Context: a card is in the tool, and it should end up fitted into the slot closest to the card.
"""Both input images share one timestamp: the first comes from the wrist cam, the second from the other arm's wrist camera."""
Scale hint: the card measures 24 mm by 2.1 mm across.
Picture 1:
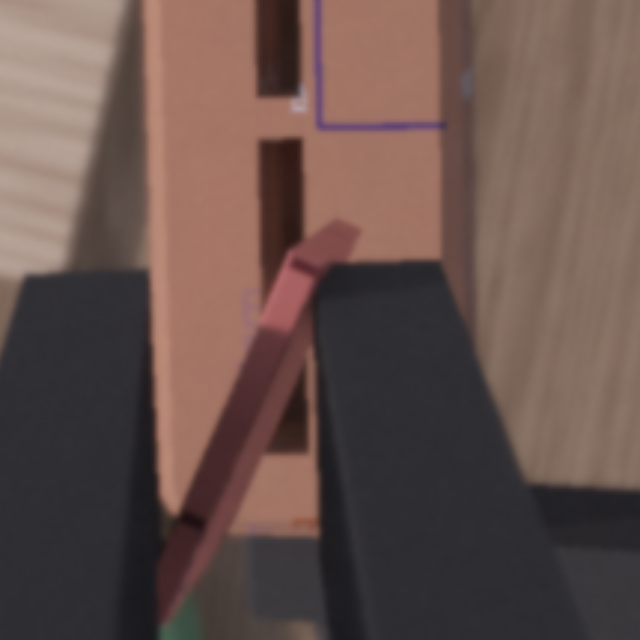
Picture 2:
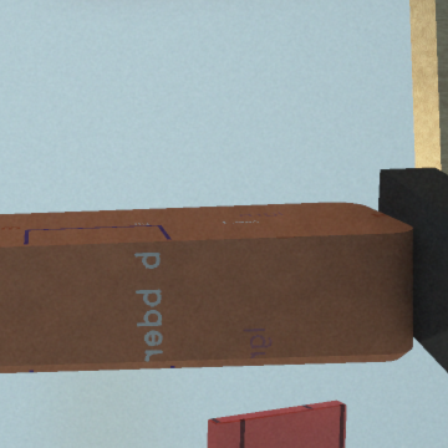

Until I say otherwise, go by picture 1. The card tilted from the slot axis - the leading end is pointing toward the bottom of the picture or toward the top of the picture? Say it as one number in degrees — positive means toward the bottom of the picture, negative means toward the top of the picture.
3.5
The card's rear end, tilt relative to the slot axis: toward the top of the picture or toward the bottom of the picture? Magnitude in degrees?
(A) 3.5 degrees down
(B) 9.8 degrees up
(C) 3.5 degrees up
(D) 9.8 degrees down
C
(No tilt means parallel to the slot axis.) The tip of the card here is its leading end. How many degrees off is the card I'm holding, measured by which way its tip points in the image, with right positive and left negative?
-2.3°
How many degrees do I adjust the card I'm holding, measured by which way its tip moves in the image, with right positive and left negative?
2.3°
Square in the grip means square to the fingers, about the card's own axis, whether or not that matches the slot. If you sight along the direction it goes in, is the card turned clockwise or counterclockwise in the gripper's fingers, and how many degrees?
Clockwise, 25.3 degrees
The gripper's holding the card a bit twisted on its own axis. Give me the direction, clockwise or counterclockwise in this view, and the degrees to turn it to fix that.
Counterclockwise, 25.3°
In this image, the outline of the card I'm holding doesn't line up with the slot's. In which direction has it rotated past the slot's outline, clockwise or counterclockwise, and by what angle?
Clockwise, 24.0°.
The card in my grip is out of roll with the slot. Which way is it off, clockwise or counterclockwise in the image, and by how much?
Clockwise, by 24.0°.
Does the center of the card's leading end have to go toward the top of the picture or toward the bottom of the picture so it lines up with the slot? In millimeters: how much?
4 mm up
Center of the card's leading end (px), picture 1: [285, 370]
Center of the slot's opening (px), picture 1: [283, 297]
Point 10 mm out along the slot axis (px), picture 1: [263, 318]
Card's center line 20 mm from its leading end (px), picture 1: [252, 410]
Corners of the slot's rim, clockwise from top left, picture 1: [256, 137], [303, 137], [309, 456], [263, 454]
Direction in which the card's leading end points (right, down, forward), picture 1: [0.20, -0.05, 0.98]
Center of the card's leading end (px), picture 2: [279, 411]
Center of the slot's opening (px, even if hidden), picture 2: [250, 336]
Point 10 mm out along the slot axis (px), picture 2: [251, 400]
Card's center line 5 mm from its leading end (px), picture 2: [278, 443]
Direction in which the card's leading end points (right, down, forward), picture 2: [0.02, -1.00, -0.04]
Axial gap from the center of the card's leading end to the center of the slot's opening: 11 mm
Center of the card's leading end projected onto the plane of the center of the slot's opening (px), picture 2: [278, 339]
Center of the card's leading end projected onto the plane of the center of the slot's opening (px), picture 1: [306, 343]
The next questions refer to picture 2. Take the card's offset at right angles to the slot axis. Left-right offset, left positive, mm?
-4 mm
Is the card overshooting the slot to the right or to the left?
right
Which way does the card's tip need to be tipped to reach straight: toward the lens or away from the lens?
Toward the lens, by 3.2°.
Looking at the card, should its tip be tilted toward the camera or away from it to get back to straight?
toward
